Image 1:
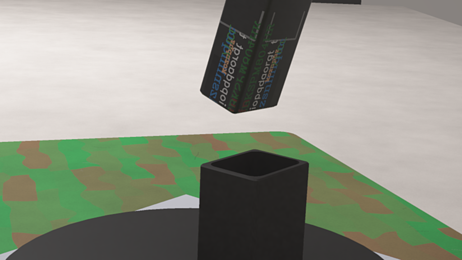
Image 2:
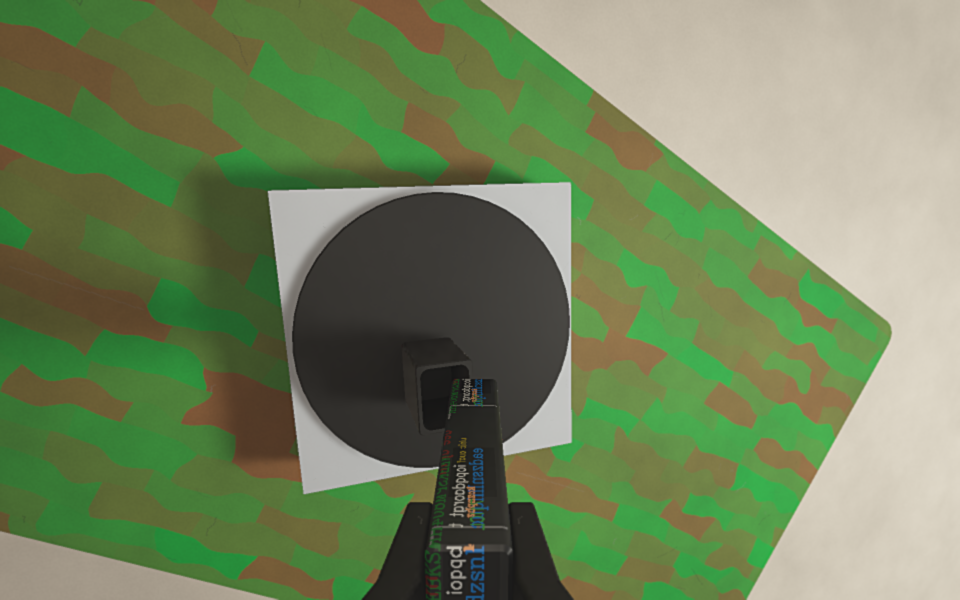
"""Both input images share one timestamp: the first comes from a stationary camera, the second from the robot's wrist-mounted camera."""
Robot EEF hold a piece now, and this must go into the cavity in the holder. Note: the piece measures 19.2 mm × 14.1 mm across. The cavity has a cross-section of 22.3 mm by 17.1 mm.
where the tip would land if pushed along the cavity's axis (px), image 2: [460, 388]
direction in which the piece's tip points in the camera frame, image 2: [0.00, -0.20, 0.98]

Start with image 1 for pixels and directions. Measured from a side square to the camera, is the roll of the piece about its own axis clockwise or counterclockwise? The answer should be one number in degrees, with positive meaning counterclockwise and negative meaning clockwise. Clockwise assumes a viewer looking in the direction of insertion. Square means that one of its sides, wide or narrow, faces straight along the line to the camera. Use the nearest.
-35.8
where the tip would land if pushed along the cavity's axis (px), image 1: [235, 161]
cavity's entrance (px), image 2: [446, 397]

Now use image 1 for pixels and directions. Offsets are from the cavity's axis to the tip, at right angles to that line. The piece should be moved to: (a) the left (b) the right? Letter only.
b

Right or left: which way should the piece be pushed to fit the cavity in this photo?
It should be pushed to the right.
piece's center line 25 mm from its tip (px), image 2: [473, 446]
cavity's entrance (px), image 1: [255, 163]

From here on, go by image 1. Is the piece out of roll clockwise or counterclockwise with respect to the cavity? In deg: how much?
2.1° clockwise

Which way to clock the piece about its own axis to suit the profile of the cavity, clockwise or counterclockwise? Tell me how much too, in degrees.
2.1° counterclockwise
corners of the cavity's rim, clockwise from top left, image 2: [419, 370], [468, 363], [471, 423], [423, 431]

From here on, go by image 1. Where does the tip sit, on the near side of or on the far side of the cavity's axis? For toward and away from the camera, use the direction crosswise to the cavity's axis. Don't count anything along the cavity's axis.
far side

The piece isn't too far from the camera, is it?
Yes, it is.
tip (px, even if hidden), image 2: [474, 407]
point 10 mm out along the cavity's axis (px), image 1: [257, 128]
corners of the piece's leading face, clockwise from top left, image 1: [200, 93], [242, 87], [275, 106], [233, 114]

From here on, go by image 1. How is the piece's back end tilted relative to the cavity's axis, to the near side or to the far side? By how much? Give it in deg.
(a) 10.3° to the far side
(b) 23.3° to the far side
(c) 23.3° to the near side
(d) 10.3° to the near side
d

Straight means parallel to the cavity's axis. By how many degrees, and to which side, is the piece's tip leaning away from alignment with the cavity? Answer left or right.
13.8 degrees, left

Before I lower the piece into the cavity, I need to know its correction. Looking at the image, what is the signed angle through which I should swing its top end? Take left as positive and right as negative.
13.8°
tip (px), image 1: [238, 100]
